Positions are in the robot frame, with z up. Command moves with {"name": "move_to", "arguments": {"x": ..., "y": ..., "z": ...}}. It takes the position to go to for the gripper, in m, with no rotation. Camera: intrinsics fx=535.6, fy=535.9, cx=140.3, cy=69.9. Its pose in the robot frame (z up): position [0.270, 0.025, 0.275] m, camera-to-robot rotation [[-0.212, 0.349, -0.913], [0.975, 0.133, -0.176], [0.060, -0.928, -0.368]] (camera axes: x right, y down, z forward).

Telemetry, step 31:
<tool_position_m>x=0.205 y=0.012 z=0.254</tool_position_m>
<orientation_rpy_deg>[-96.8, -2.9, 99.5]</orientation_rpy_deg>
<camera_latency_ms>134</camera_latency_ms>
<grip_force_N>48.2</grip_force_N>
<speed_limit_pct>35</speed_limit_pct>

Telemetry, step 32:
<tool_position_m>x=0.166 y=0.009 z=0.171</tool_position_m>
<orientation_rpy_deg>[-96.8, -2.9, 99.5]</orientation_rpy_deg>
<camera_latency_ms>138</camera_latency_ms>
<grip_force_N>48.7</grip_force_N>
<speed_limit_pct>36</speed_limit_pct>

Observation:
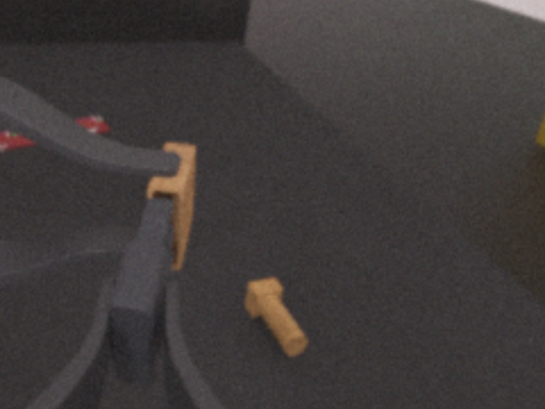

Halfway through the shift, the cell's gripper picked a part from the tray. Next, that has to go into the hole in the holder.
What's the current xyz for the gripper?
x=0.166 y=0.009 z=0.171
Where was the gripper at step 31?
x=0.205 y=0.012 z=0.254
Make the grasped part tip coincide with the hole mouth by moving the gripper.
{"name": "move_to", "arguments": {"x": 0.160, "y": 0.009, "z": 0.166}}
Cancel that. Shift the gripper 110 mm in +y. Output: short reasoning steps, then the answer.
Now at x=0.166 y=0.009 z=0.171
Move by x=0.000 y=0.110 z=0.000
x: 0.166 + 0.000 = 0.166
y: 0.009 + 0.110 = 0.119
z: 0.171 + 0.000 = 0.171
=> {"name": "move_to", "arguments": {"x": 0.166, "y": 0.119, "z": 0.171}}
